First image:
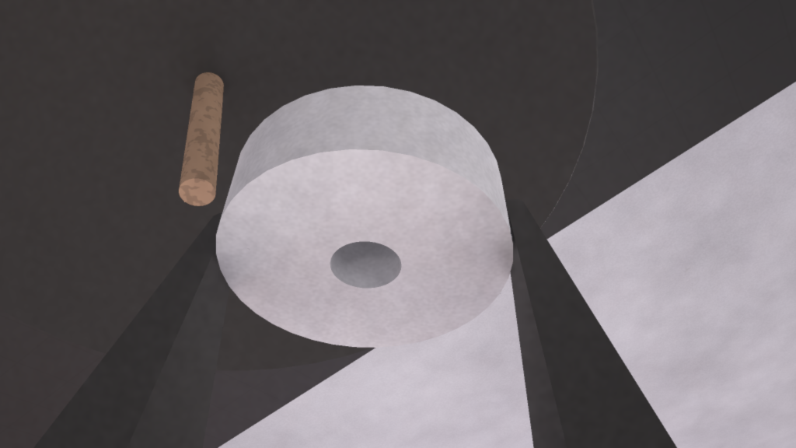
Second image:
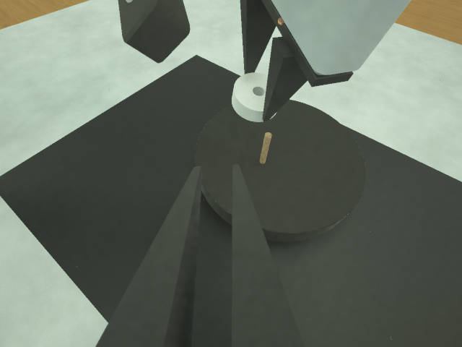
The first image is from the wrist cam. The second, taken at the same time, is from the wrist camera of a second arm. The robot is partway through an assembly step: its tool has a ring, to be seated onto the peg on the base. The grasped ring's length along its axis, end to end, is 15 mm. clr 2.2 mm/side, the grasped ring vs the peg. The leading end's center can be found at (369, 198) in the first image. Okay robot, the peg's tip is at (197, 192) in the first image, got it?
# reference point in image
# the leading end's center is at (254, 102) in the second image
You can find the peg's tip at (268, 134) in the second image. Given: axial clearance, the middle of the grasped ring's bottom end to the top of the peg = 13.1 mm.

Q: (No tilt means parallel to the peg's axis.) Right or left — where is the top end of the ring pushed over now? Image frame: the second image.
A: It is pushed over to the right.
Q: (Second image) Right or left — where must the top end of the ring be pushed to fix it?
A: It must be pushed to the left.
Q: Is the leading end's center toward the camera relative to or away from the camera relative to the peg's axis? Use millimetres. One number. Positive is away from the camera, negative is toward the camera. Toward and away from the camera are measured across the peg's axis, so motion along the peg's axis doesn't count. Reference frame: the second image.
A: 25.1
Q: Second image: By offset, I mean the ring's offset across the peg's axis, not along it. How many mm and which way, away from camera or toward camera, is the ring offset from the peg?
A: 25.1 mm away from the camera.
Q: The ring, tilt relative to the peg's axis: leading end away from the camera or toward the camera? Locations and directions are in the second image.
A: away
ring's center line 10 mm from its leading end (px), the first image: (367, 242)
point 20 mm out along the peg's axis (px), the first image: (188, 270)
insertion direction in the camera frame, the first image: [-0.18, -0.66, 0.73]
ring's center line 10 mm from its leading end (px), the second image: (257, 95)
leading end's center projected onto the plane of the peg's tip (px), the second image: (253, 113)
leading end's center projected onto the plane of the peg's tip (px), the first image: (359, 154)
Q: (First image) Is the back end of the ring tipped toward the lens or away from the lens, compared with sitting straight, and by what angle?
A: Away from the lens, 4°
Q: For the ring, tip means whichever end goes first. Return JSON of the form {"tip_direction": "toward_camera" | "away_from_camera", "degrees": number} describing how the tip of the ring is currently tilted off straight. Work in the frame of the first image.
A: {"tip_direction": "toward_camera", "degrees": 4}
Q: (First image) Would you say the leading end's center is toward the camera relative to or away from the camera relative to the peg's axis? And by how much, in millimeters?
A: toward, 7.4 mm
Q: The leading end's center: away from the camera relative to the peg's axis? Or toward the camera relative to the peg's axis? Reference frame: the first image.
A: toward
